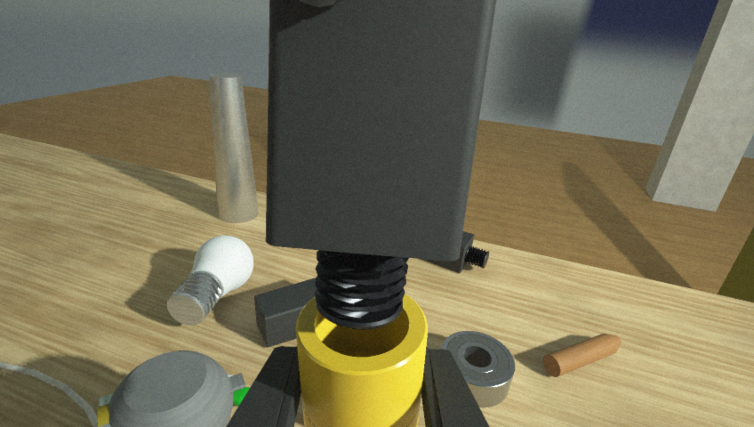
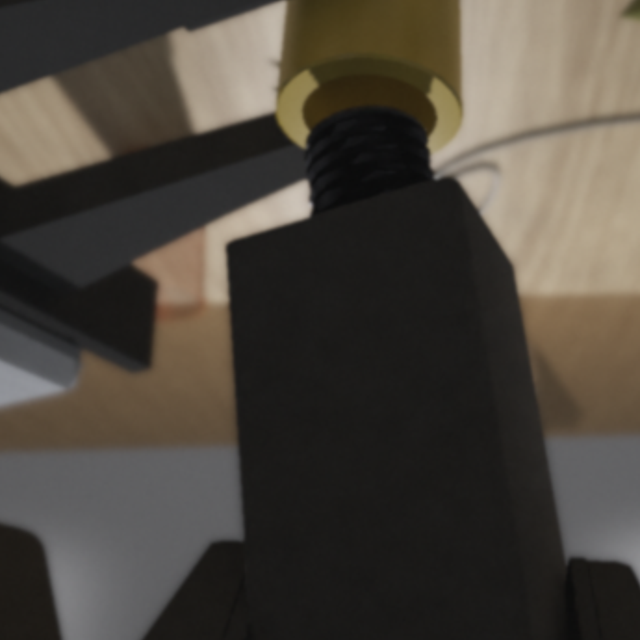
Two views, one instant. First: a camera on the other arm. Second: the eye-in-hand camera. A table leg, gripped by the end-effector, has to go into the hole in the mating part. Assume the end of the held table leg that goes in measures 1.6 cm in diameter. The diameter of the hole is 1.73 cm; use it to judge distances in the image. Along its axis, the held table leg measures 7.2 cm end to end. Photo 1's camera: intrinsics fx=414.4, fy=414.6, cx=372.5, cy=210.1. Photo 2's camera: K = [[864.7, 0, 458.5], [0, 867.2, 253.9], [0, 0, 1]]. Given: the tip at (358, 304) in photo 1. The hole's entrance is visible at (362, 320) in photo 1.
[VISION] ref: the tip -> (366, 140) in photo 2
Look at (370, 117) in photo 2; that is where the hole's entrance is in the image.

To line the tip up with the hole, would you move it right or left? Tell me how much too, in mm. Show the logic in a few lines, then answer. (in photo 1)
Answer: Tip at (358, 304), hole at (362, 320)
Gap along the axis ≈ 3.8 mm
Pushed straight in, it lands at (358, 321)
Its miss has a component of 3.1 px left
Scale that way ≈ 5.46 px/mm
Offset = 3.1 / 5.46 = 0.6 mm
So: 0.6 mm right
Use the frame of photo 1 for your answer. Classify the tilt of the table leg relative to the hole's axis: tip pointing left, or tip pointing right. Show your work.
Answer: Tip at (358, 304)
30 mm back along its center line: (372, 137)
If it were straight, that would be at (359, 143)
The difference has a component of 13.5 px right
At about 6.67 px/mm, that's 13.5 / 6.67 = 2.0 mm
Its back end leans asin(2.0 / 30) = 4° that way, so its tip points left
So: left
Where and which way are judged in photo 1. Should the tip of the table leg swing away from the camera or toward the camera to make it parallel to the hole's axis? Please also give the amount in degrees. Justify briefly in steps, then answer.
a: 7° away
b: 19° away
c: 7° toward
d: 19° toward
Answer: Tip at (358, 304)
30 mm back along its center line: (372, 137)
If it were straight, that would be at (359, 143)
The difference has a component of 7.4 px away from the camera
At about 2.03 px/mm, that's 7.4 / 2.03 = 3.6 mm
Its back end leans asin(3.6 / 30) = 7° that way, so its tip points toward the camera
So: a
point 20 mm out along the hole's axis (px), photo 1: (362, 225)
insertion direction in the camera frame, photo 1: [-0.02, 0.89, 0.46]
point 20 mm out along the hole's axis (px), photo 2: (364, 256)
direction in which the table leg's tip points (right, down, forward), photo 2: [-0.15, -0.89, 0.44]
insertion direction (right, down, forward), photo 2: [-0.01, -0.89, 0.46]
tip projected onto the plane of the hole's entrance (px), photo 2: (367, 115)
